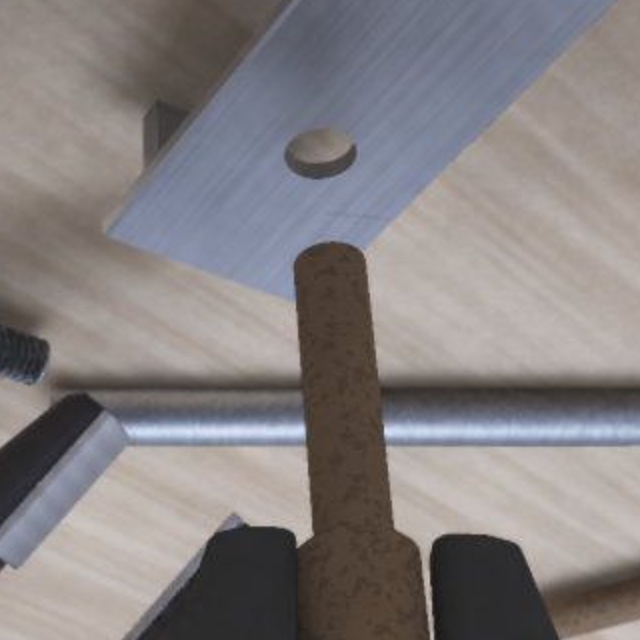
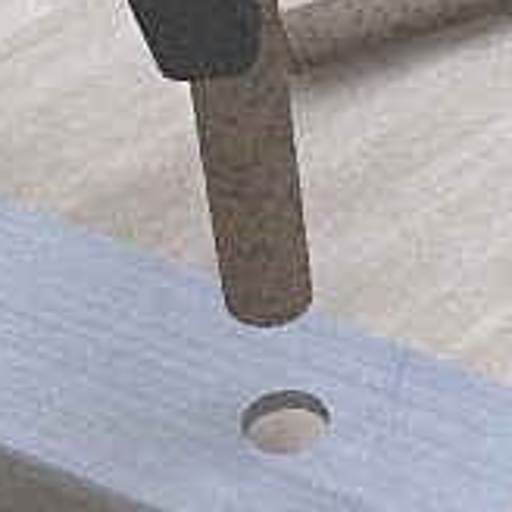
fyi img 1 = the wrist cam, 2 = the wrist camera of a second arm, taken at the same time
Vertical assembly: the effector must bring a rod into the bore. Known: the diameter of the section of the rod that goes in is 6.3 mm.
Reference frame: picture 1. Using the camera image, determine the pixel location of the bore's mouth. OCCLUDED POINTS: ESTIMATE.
[320, 154]

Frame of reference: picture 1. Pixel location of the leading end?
[329, 265]

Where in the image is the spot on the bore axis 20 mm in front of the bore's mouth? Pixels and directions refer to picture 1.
[336, 328]

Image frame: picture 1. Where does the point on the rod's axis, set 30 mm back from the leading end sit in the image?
[356, 568]

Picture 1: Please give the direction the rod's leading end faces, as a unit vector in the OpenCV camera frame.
[-0.04, -0.82, 0.57]

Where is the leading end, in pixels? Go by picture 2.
[268, 296]

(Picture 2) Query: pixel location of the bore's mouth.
[285, 421]

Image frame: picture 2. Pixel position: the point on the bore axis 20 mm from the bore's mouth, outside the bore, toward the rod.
[259, 223]

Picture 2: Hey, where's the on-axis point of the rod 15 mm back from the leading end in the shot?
[246, 133]

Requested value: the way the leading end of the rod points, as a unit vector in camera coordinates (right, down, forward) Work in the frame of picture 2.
[-0.02, 0.69, 0.72]

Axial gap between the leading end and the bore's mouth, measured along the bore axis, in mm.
13.1 mm

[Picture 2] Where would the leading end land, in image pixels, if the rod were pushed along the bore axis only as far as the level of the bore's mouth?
[285, 422]

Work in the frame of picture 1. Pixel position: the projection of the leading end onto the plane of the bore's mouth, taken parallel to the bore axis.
[319, 154]

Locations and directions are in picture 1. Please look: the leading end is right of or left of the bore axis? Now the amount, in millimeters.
Left, 0.1 mm

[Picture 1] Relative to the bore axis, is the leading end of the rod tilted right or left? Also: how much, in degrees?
0°
